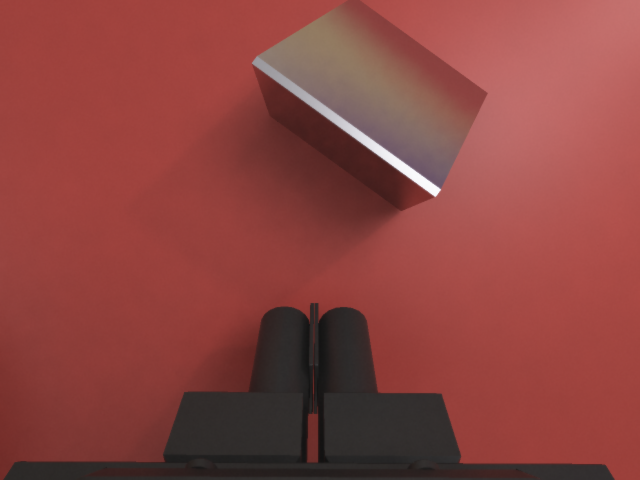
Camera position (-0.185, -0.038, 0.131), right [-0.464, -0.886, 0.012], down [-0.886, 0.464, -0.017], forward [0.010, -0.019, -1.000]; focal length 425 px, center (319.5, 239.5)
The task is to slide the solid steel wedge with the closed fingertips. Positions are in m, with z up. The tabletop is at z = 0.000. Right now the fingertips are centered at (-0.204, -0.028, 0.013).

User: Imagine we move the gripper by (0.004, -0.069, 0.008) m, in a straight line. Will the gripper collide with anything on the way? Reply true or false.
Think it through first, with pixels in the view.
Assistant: Path of the gripper's tip: (314, 326) to (542, 195)
Height above the table: 0.013 m to 0.021 m
Nothing is in the way.
Answer: false

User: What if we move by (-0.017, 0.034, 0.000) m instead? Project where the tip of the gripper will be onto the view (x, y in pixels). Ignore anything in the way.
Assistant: (234, 438)

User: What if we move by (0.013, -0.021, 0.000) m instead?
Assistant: (357, 249)

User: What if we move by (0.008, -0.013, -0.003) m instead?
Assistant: (341, 278)

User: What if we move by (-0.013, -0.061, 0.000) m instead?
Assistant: (528, 266)

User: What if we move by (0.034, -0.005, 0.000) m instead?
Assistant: (274, 210)
